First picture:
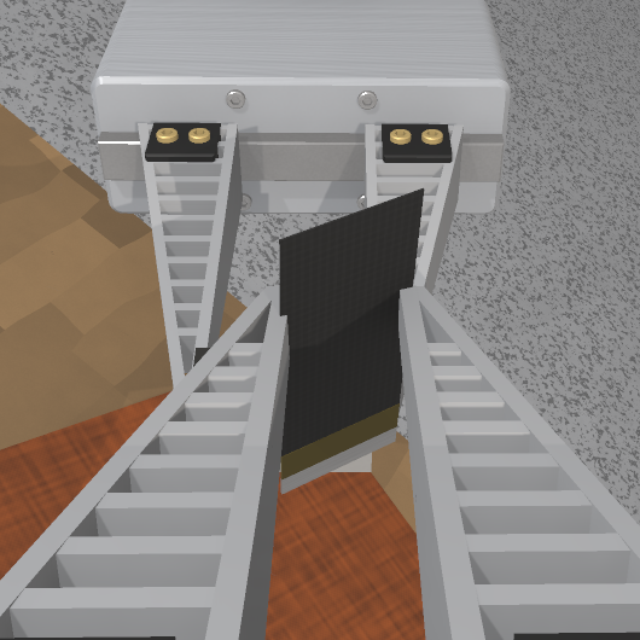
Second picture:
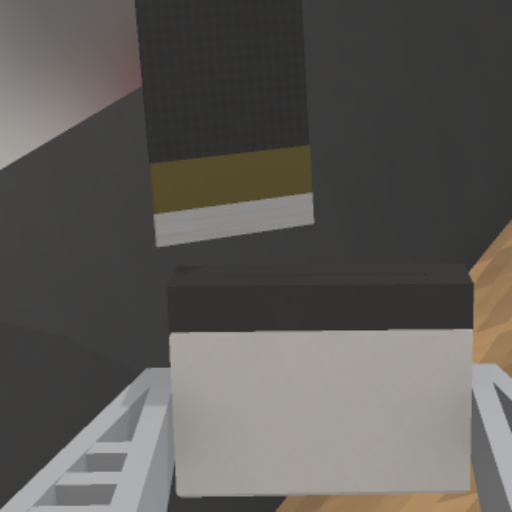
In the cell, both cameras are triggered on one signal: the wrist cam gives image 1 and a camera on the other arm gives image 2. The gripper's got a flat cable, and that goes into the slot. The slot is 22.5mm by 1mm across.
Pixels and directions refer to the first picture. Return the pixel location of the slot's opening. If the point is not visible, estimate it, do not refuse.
(283, 370)
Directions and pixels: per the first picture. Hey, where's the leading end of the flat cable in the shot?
(339, 466)
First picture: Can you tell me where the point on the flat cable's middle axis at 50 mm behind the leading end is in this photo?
(352, 242)
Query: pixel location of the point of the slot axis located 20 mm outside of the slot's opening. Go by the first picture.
(278, 292)
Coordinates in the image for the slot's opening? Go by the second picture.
(320, 274)
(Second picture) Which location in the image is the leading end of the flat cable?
(237, 234)
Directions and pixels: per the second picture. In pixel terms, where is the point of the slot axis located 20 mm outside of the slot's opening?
(318, 88)
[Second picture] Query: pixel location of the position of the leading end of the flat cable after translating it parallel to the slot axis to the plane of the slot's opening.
(237, 240)
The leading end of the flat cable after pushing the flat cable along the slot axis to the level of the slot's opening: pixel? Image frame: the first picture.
(339, 468)
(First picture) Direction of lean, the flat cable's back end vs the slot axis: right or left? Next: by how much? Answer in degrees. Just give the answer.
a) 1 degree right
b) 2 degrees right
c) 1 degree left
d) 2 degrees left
b
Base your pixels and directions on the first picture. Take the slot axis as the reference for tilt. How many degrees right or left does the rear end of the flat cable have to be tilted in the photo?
2° left.
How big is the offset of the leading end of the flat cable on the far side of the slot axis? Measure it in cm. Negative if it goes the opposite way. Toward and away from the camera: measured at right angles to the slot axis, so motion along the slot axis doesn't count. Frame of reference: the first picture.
-2.24
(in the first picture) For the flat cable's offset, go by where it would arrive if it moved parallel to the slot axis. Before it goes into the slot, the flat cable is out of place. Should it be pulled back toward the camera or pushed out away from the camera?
Pushed out
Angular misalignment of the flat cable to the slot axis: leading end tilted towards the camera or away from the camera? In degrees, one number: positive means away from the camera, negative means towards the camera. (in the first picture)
0
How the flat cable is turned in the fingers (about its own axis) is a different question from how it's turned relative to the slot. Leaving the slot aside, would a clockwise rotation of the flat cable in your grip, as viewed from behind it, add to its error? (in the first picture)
No
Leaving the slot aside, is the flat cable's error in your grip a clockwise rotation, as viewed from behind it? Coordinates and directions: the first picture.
No
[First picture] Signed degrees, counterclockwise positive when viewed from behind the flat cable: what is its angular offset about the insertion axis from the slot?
+31
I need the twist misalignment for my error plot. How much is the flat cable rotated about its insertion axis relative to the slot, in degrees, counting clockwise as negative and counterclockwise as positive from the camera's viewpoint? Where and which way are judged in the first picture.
31°
